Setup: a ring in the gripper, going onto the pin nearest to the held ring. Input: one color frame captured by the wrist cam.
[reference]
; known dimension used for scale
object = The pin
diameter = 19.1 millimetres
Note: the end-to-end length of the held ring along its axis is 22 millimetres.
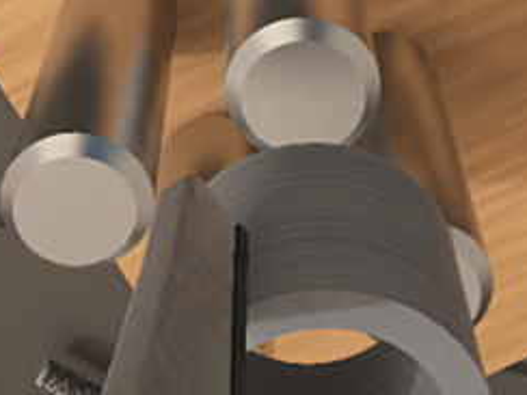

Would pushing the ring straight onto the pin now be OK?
Yes. It's lined up and straight, so guide it straight on.
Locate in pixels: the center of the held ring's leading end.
(311, 270)
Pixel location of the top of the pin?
(303, 98)
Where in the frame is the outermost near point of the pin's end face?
(299, 40)
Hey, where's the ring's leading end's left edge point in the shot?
(166, 281)
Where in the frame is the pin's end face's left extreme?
(240, 102)
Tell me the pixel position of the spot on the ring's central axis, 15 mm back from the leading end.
(318, 380)
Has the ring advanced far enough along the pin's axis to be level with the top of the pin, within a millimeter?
No
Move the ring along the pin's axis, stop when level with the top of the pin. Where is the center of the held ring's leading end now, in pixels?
(299, 97)
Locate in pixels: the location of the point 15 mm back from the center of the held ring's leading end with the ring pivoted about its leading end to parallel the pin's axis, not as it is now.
(318, 380)
